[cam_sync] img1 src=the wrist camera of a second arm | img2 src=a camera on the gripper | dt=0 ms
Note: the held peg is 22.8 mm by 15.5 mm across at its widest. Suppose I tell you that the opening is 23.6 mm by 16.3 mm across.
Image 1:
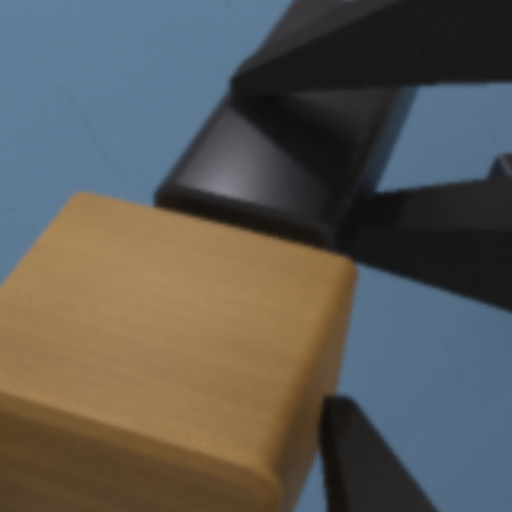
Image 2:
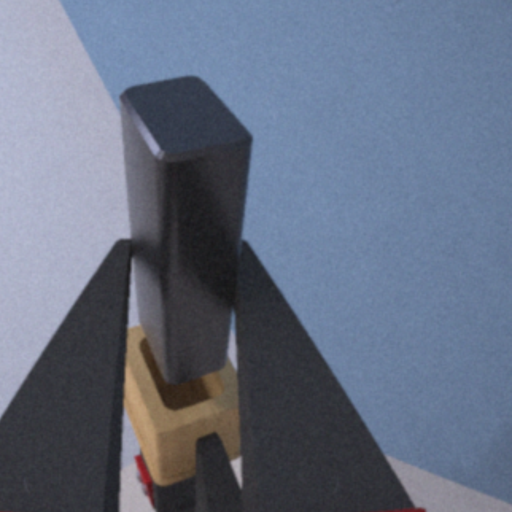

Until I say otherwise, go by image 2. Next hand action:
It's lined up and straight, so push it straight in.

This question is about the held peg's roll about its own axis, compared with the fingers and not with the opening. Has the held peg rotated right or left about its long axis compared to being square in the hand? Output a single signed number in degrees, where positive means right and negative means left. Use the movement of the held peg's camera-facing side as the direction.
+22

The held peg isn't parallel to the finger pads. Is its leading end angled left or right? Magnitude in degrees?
0°

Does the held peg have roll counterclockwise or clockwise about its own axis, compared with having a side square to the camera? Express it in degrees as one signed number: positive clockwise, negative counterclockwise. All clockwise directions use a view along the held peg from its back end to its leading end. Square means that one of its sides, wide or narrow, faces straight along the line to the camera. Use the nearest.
-22
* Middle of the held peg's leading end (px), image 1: (238, 256)
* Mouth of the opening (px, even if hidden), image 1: (207, 310)
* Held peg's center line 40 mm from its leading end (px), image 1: (323, 104)
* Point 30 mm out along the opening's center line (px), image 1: (283, 176)
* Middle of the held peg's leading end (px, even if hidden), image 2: (181, 340)
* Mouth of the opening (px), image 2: (180, 365)
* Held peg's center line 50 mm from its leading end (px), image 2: (182, 174)
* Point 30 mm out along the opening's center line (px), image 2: (181, 290)
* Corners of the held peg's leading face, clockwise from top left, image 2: (139, 316), (191, 300), (225, 366), (170, 385)
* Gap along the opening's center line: 11.1 mm
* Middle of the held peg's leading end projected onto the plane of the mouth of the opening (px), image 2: (181, 365)
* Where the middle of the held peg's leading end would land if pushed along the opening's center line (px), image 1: (206, 311)
